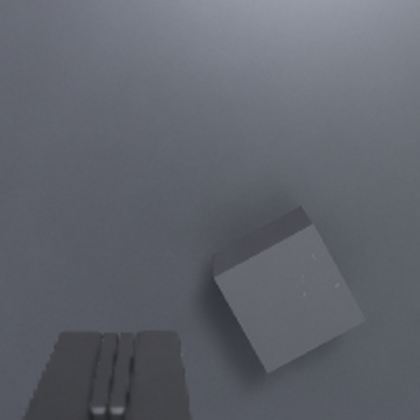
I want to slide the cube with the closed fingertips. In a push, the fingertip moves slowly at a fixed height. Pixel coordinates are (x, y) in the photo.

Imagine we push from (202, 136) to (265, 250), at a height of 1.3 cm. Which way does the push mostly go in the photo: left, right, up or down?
down

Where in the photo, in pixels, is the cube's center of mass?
(285, 285)

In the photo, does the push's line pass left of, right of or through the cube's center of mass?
Through it

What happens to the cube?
It slides along with almost no turn.
